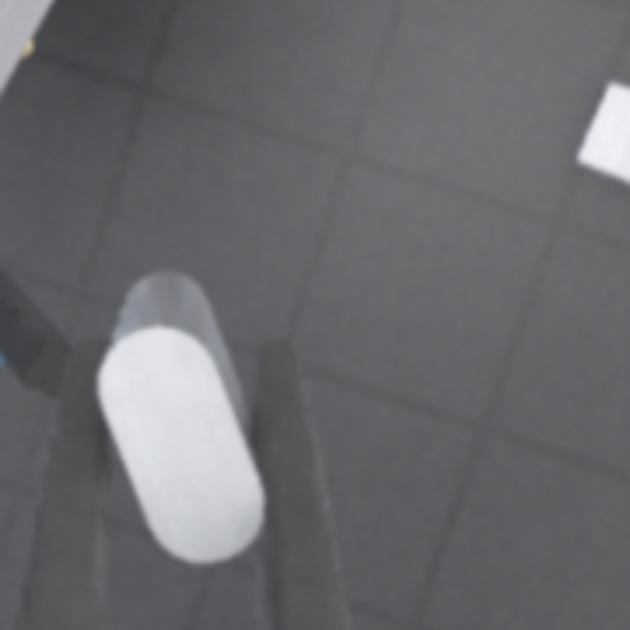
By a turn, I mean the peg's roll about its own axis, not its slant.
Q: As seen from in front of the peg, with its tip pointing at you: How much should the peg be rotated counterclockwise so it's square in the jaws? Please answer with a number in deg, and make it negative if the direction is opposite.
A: 21
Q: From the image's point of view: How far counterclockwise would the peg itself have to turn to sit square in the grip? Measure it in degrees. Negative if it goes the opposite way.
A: -21
